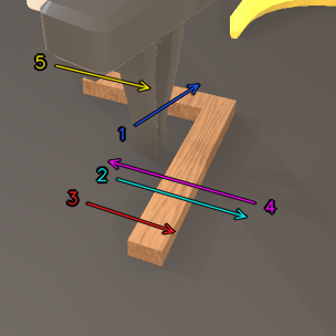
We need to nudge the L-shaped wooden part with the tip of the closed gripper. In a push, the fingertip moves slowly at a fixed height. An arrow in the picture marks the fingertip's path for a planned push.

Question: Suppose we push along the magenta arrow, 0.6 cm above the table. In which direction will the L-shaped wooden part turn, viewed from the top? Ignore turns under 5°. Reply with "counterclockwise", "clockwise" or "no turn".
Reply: clockwise
